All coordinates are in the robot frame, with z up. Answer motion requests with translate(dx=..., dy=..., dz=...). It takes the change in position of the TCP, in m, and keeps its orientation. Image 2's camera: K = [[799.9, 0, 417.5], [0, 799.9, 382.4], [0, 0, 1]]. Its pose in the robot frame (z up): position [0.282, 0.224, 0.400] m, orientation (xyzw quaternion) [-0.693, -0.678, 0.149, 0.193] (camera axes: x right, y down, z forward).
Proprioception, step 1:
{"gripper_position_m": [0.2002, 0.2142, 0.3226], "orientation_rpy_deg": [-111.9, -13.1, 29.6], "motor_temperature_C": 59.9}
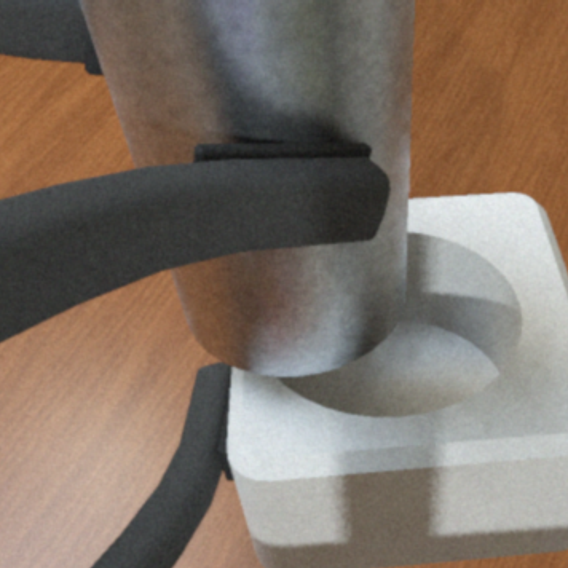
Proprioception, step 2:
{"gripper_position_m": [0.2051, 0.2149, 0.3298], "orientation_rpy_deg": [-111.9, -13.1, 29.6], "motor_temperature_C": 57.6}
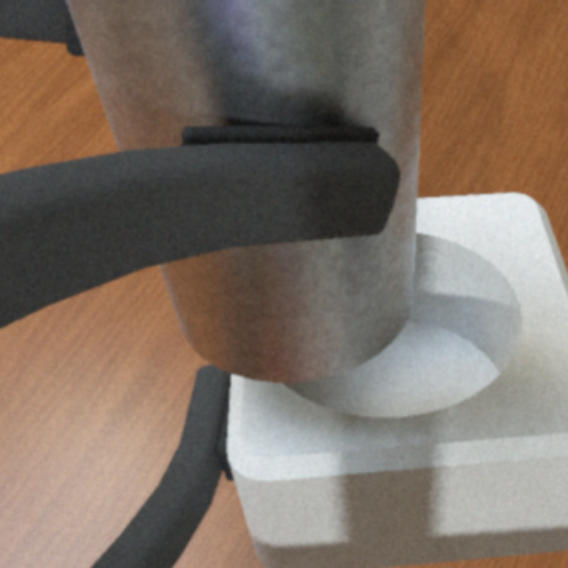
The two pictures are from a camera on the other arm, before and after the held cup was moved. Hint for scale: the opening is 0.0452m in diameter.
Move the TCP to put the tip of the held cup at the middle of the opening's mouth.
translate(dx=-0.0054, dy=0.0142, dz=-0.0132)
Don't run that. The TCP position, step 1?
[0.2002, 0.2142, 0.3226]
